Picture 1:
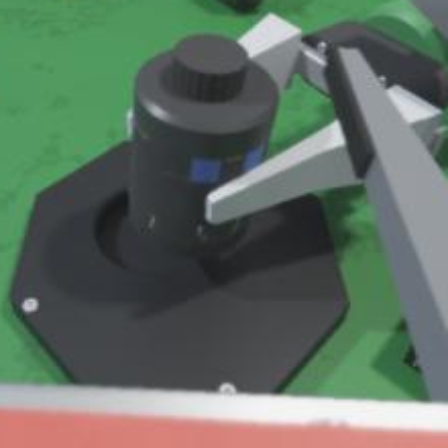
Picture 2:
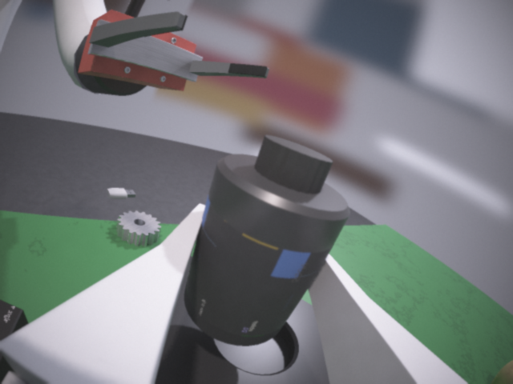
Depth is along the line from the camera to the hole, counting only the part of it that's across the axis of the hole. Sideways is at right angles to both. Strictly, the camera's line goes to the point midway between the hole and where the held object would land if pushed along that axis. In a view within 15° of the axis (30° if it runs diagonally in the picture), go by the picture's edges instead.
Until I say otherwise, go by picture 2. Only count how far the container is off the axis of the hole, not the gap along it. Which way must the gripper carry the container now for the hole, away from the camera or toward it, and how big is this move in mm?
Away from the camera, 14 mm.
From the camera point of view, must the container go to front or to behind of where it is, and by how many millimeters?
To behind, 14 mm
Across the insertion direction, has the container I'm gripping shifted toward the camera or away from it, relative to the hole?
It has shifted toward the camera.
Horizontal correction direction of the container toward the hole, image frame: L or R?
R
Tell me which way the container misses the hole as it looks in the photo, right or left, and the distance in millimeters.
Left, 19 millimeters
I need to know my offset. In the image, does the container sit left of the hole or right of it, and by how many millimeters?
Left of it, 19 mm
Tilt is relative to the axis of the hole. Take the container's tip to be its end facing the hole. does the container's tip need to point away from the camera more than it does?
no
